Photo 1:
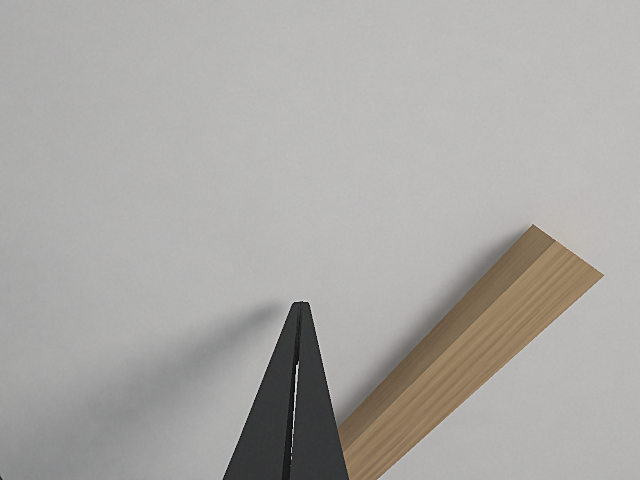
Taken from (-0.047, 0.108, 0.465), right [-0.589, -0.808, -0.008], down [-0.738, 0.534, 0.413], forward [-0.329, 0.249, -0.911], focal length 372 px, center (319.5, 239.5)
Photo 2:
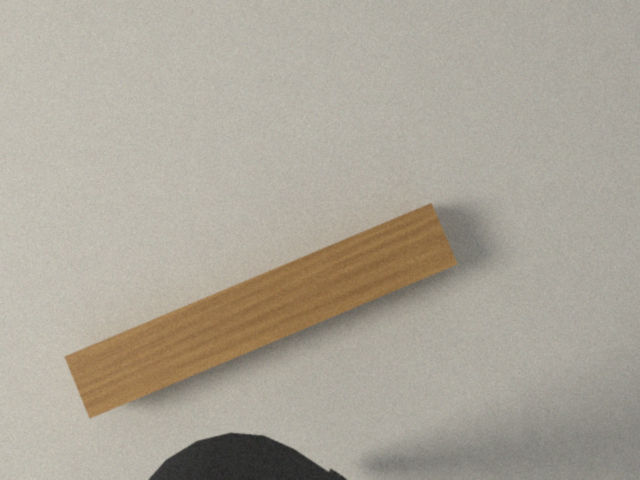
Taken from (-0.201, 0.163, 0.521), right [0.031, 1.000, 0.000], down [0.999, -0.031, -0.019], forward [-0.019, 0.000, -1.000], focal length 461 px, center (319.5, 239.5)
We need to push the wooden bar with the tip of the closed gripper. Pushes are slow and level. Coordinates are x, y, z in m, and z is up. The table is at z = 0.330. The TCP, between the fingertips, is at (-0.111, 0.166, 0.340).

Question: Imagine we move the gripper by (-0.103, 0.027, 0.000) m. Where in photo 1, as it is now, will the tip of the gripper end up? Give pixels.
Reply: (381, 469)

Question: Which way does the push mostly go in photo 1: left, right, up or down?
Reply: down

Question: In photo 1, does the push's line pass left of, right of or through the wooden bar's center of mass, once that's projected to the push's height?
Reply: Left of it

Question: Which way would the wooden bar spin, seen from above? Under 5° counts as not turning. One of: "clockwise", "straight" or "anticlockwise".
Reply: anticlockwise
